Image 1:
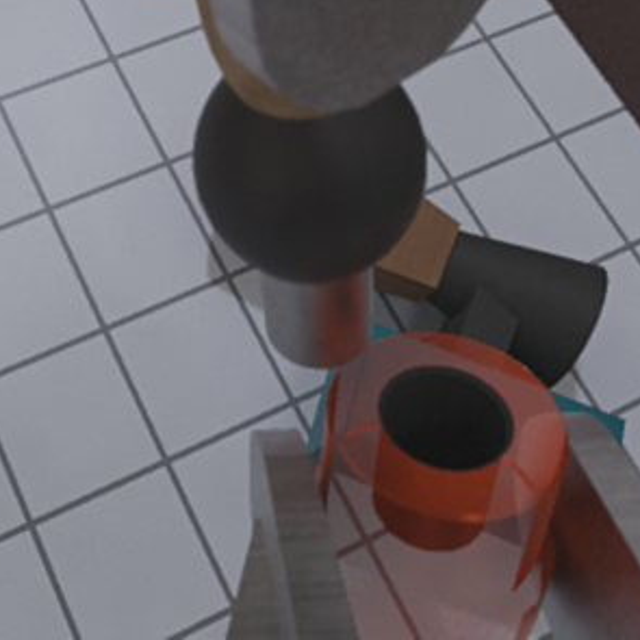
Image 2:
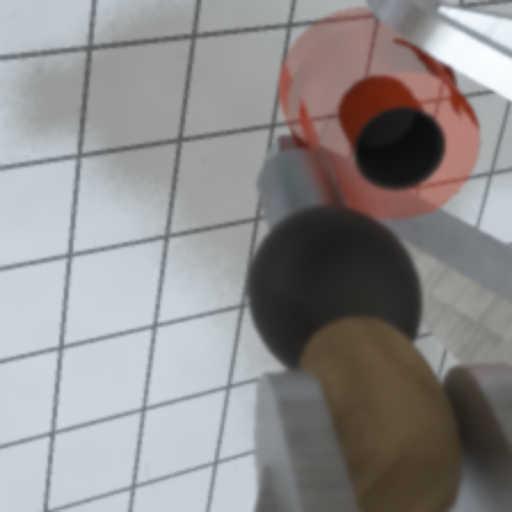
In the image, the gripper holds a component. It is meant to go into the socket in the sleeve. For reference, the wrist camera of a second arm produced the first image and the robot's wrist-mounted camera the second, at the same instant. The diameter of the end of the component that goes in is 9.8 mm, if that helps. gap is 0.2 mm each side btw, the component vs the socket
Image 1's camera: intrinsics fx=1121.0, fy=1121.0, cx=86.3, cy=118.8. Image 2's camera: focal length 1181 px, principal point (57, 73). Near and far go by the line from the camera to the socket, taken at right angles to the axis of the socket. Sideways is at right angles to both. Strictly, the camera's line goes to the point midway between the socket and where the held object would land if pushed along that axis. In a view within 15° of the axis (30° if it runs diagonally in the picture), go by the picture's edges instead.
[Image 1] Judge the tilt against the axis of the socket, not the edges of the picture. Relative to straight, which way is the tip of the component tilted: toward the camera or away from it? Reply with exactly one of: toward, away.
away

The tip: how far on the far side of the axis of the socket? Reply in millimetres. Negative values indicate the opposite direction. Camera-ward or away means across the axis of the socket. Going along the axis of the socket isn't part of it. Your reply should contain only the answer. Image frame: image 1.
+6.3

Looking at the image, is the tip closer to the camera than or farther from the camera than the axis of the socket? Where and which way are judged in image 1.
farther

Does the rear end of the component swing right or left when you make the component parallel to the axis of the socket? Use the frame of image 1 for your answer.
right

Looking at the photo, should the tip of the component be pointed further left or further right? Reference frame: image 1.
It should be pointed further left.

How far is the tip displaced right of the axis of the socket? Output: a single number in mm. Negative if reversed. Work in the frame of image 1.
-11.7

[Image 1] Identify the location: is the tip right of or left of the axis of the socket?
left
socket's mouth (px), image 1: (445, 416)
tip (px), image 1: (319, 327)
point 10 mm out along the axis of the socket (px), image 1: (460, 336)
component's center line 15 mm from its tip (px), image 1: (311, 219)
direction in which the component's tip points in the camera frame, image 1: [0.18, 0.72, 0.67]
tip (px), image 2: (295, 179)
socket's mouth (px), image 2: (399, 149)
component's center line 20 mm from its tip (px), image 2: (329, 282)
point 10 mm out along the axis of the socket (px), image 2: (420, 184)
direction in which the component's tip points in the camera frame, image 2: [-0.01, -0.48, 0.87]
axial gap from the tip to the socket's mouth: 1.4 mm
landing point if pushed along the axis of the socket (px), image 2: (293, 174)
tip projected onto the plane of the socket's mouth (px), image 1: (318, 337)
